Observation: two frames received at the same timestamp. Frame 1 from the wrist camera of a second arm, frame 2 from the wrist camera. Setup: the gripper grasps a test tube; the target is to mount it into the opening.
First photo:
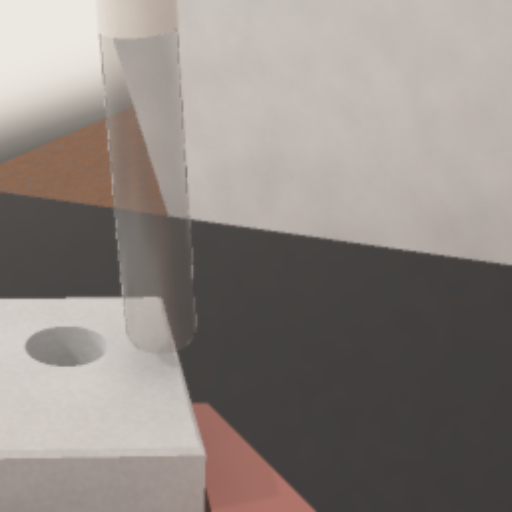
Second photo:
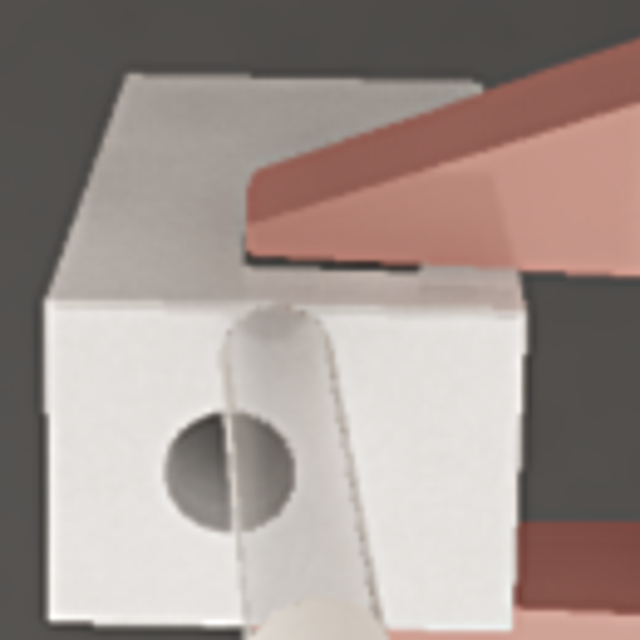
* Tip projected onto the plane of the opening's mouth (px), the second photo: [277, 335]
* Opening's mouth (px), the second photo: [229, 472]
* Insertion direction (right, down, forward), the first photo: [0.00, 0.97, 0.23]
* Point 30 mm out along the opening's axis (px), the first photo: [65, 126]
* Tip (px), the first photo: [161, 334]
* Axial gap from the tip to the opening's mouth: 3 mm
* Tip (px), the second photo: [275, 351]
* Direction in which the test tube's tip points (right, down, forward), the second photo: [-0.09, -0.33, 0.94]
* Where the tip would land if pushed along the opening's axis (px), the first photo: [160, 358]
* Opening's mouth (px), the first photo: [66, 345]
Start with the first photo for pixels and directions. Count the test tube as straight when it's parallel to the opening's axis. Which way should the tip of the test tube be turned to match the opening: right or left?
Left
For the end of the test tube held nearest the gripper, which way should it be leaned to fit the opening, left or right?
right
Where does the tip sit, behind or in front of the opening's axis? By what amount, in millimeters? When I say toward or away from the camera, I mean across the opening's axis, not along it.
In front, 3 mm
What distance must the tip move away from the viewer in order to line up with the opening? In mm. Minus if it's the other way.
3
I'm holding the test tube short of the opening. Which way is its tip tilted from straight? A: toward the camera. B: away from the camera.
B
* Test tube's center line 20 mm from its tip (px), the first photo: [150, 193]
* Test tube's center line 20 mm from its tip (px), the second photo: [294, 484]
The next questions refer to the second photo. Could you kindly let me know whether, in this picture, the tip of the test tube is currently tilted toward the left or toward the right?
The tip is tilted toward the left.
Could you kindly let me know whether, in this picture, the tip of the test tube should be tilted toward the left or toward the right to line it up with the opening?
The tip should be tilted toward the right.
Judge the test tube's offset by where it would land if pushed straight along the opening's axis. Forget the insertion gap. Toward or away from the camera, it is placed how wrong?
Too much toward the camera
